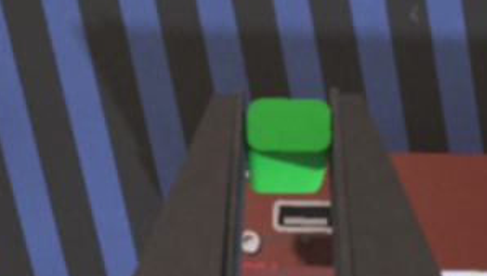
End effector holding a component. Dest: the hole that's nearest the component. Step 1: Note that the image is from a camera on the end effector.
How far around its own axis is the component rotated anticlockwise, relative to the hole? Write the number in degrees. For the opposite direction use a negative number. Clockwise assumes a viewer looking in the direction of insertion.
1

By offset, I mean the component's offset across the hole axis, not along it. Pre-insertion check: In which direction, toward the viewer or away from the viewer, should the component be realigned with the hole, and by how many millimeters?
Toward the viewer, 1 mm

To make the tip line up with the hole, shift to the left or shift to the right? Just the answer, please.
Right

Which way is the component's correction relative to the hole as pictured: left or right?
Right

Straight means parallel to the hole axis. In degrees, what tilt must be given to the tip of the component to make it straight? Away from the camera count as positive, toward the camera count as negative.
-10°
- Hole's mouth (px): x=306, y=216
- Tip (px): x=284, y=182
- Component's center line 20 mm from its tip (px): x=285, y=161
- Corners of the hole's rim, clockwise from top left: x=278, y=205, x=333, y=206, x=333, y=227, x=278, y=226
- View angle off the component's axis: 11°
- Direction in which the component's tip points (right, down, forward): [-0.02, 0.31, 0.95]
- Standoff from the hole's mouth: 17 mm
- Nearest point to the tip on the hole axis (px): x=310, y=189
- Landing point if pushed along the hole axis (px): x=282, y=209
